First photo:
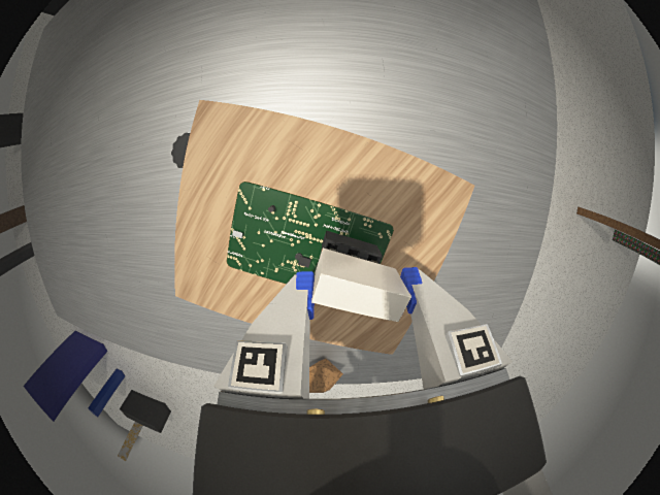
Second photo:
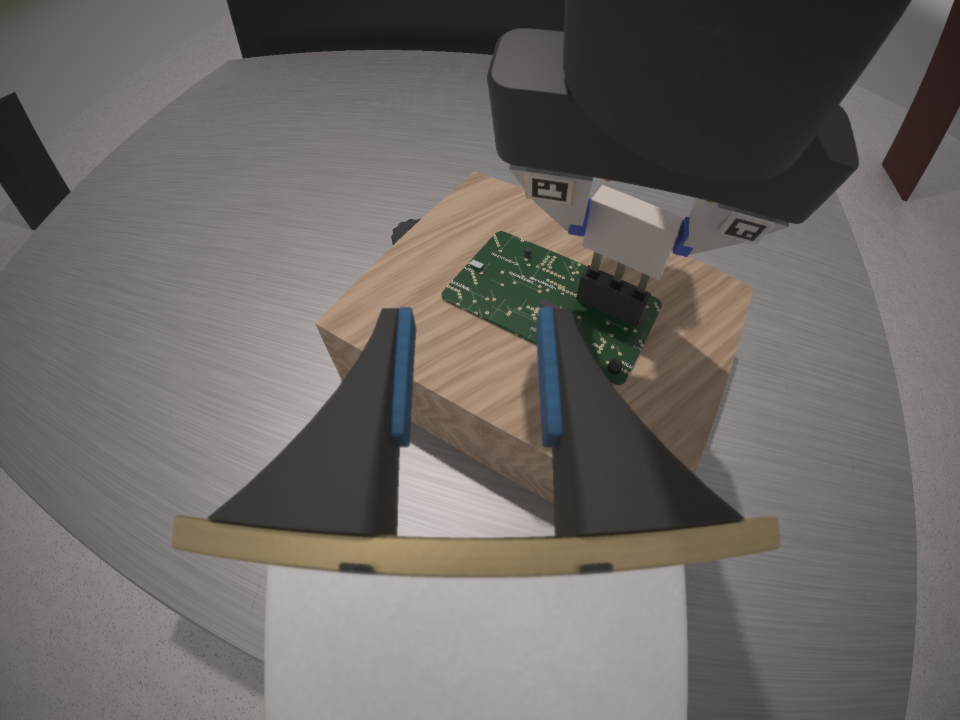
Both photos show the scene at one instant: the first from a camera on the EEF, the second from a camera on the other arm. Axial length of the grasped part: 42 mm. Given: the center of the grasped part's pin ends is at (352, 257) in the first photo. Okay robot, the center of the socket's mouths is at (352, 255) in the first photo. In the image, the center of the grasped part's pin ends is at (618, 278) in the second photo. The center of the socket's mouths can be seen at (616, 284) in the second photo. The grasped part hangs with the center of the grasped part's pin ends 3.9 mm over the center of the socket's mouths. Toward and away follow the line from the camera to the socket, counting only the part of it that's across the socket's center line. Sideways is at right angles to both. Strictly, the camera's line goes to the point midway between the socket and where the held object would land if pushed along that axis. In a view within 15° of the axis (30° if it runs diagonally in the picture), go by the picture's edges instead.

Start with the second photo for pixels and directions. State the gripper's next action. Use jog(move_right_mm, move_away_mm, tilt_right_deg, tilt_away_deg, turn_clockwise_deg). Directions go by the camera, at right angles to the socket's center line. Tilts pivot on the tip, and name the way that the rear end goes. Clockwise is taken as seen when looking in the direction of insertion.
jog(0.0, 0.0, 0, 0, 0)

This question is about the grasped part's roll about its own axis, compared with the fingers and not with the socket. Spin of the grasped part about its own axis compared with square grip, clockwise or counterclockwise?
clockwise
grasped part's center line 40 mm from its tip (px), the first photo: (362, 297)
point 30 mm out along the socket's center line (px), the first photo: (358, 280)
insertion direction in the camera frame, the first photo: [-0.03, -0.34, 0.94]
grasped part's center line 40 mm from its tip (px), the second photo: (637, 212)
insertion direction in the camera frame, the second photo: [0.02, 0.55, 0.84]
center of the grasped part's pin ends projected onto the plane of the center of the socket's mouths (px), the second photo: (616, 284)
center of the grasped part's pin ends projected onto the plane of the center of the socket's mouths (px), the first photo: (352, 255)
